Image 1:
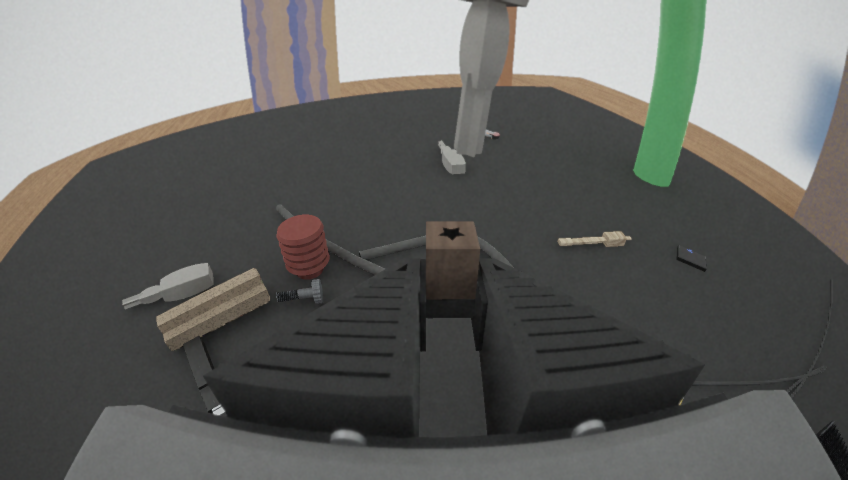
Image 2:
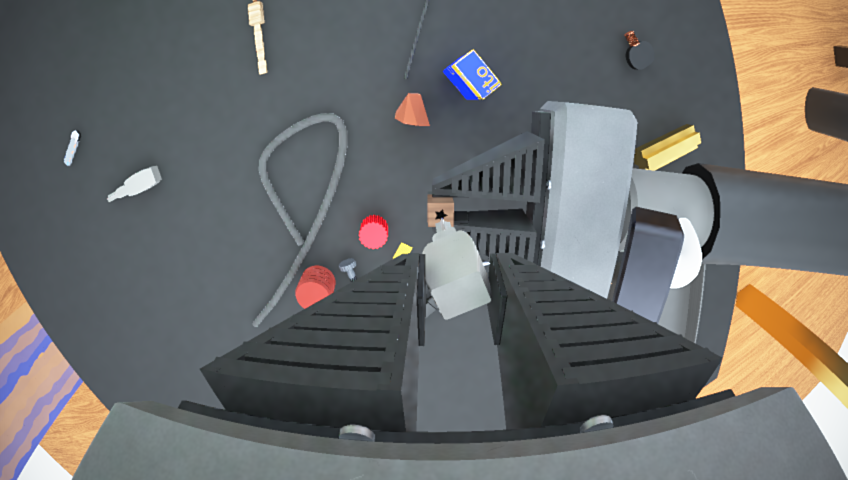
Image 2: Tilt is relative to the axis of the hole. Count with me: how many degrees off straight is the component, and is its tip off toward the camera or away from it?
5.8 degrees, away from the camera.
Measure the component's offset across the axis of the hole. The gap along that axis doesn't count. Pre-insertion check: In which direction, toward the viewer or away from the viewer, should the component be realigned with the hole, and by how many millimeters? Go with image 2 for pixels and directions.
Away from the viewer, 3 mm
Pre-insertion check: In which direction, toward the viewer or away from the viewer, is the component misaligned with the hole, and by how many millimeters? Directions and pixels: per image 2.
Toward the viewer, 3 mm
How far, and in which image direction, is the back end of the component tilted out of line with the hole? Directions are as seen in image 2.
2.2° to the right
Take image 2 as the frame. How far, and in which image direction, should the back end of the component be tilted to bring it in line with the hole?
2.2° to the left
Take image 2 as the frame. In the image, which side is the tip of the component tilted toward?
Left
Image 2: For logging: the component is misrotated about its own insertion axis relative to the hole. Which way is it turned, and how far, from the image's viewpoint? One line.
counterclockwise 22.9 degrees
